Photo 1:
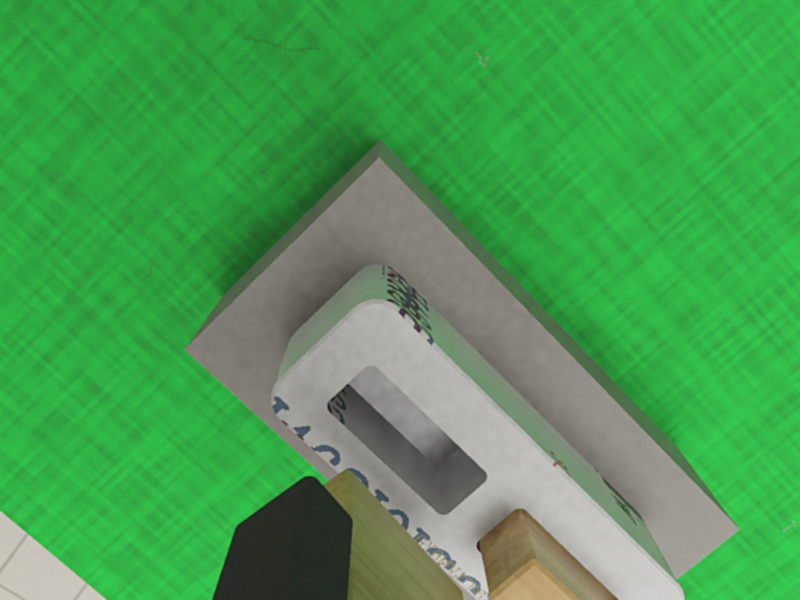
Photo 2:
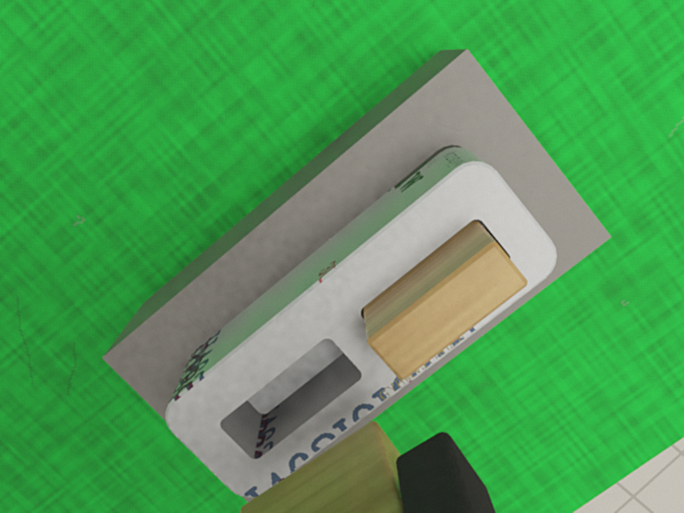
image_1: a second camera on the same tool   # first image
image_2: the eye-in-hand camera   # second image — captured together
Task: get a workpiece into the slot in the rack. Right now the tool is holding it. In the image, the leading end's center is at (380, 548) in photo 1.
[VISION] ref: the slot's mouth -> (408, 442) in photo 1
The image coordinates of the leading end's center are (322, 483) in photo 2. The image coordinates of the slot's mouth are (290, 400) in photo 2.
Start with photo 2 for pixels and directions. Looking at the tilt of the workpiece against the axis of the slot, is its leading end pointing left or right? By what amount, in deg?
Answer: 4 degrees left

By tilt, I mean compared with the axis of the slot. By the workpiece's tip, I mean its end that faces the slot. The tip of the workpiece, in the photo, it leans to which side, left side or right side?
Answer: left
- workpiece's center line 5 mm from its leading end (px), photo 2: (324, 497)
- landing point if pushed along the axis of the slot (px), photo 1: (381, 479)

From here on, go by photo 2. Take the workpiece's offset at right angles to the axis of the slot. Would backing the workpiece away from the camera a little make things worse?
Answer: Yes

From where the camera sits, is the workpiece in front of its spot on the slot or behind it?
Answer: behind
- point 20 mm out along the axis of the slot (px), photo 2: (284, 447)

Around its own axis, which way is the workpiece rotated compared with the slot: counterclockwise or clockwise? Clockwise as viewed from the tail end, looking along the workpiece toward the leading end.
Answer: clockwise

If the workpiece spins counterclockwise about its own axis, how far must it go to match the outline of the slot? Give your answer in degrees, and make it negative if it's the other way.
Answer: 6
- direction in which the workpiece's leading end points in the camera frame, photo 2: [-0.09, -0.22, 0.97]
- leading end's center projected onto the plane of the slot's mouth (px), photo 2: (323, 422)

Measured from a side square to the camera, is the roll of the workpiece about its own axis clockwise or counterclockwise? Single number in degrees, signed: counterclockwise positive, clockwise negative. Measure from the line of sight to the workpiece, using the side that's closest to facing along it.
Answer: 28

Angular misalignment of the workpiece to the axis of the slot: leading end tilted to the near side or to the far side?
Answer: far side

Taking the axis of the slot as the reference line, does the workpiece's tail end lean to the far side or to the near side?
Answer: near side

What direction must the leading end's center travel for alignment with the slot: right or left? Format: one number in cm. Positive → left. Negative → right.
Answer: 0.75
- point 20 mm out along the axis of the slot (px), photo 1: (411, 494)
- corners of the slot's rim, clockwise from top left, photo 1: (323, 406), (371, 361), (491, 476), (443, 518)
